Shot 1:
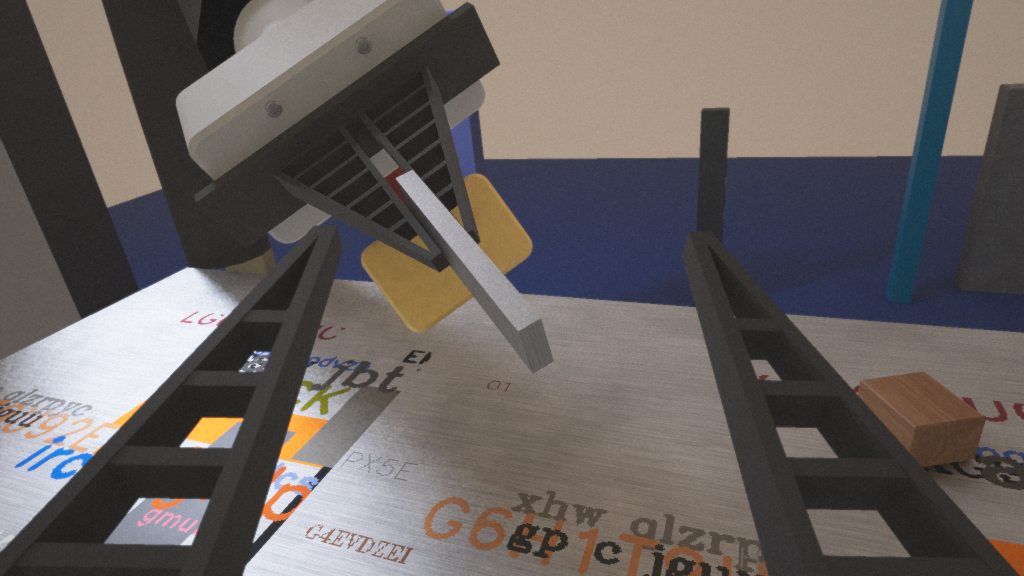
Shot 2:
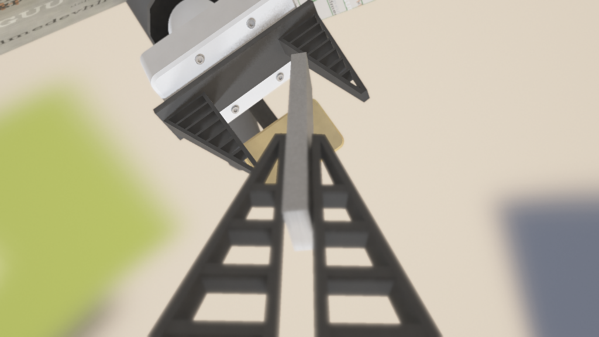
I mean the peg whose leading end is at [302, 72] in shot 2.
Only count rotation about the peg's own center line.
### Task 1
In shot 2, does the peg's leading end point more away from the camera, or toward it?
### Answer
away
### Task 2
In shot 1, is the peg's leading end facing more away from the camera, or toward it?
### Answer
toward
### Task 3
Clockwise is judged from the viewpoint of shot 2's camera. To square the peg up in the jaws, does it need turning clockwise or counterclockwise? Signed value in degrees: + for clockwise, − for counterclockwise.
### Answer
+10
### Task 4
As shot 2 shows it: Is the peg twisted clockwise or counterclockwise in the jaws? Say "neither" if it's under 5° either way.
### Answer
counterclockwise
